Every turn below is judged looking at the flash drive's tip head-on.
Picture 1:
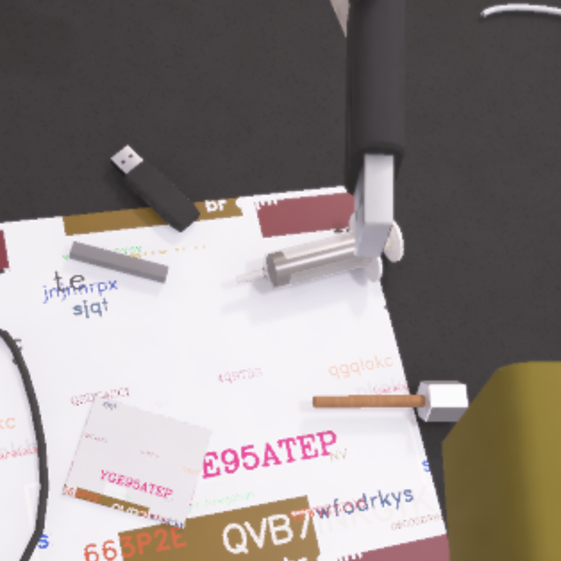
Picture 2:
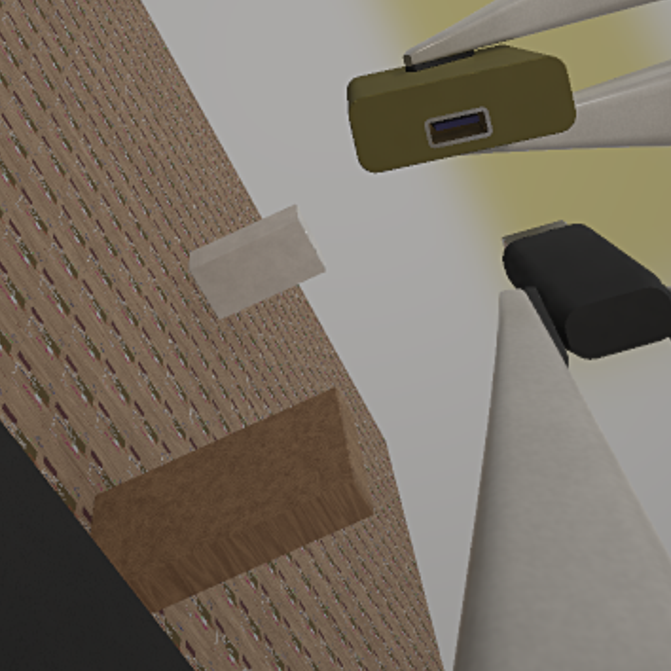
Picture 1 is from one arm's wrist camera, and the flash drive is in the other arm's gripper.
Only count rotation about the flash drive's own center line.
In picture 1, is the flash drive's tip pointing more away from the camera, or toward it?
toward
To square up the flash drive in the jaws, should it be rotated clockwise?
no
